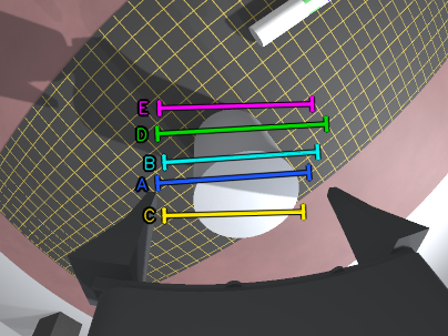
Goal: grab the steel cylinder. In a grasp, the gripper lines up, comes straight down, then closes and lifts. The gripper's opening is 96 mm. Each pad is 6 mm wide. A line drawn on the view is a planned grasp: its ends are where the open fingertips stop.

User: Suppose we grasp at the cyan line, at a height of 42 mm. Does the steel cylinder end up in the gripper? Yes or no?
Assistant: Yes
